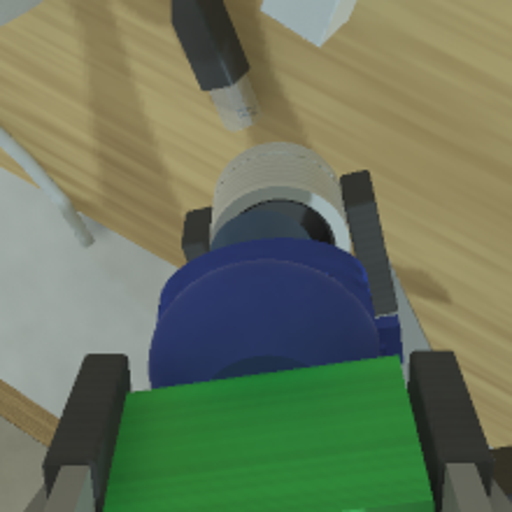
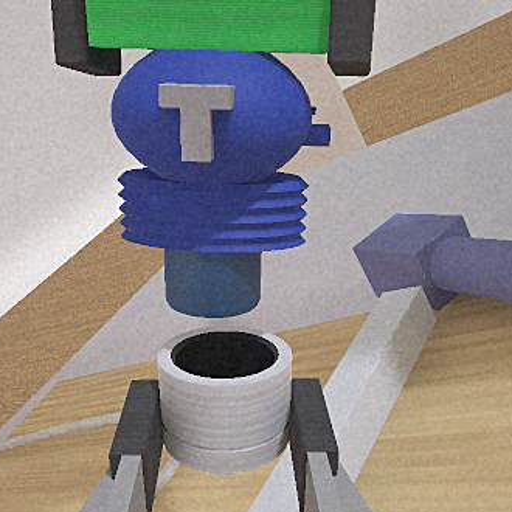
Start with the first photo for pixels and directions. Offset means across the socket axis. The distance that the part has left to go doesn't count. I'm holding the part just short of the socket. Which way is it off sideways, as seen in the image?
Left.
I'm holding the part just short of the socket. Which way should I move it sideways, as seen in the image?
Right.
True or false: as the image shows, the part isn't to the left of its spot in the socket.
False
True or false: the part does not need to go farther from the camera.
False
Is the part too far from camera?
No
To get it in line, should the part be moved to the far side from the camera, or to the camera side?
To the far side from the camera, 5.1 mm.
